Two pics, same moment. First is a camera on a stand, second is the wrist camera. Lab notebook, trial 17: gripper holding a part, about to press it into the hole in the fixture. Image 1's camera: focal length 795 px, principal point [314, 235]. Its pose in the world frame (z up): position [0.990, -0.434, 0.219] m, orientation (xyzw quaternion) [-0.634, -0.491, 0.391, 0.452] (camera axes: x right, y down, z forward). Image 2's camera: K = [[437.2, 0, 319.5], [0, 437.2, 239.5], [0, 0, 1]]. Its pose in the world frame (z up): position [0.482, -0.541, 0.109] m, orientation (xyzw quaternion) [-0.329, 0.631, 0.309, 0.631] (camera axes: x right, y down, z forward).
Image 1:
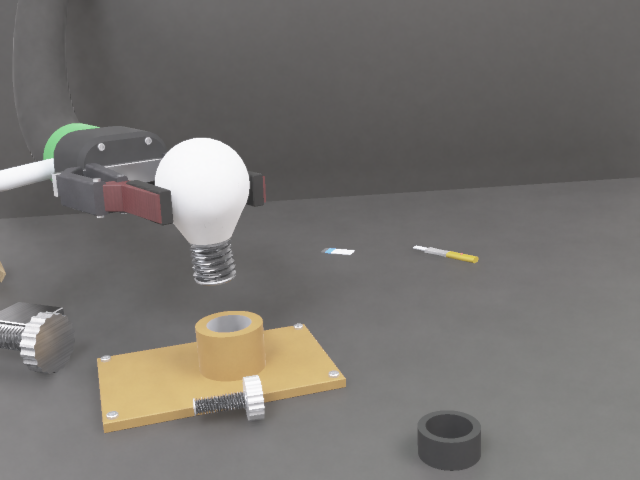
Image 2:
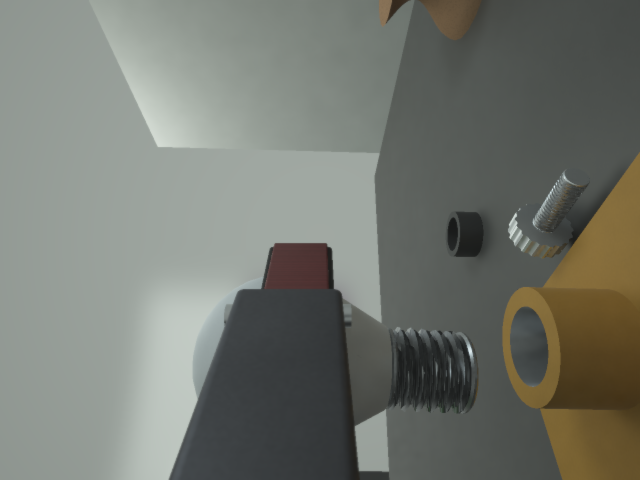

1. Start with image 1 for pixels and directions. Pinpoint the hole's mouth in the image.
[229, 323]

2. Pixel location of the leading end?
[215, 278]

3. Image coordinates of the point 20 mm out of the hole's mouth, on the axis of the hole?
[226, 292]

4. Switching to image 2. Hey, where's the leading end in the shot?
[463, 371]

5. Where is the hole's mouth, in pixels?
[527, 345]

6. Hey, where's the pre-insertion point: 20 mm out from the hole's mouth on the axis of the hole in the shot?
[469, 344]

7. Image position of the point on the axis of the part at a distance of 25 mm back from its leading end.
[386, 367]

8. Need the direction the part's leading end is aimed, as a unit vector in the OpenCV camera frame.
[1.00, 0.07, 0.04]

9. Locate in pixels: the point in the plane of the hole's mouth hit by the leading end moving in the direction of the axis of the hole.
[543, 373]

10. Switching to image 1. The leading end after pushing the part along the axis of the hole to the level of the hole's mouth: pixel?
[219, 317]

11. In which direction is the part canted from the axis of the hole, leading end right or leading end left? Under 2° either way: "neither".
Right

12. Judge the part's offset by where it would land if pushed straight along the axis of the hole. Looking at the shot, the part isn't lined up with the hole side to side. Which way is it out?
Left

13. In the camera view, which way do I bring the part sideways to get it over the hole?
To the right

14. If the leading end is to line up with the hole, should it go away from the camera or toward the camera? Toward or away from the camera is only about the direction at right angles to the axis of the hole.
Toward

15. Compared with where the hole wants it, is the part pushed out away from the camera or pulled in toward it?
Pushed out

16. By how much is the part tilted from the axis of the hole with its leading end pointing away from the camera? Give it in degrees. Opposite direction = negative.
1

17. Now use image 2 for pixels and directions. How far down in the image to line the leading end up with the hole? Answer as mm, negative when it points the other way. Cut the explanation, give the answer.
-8.9
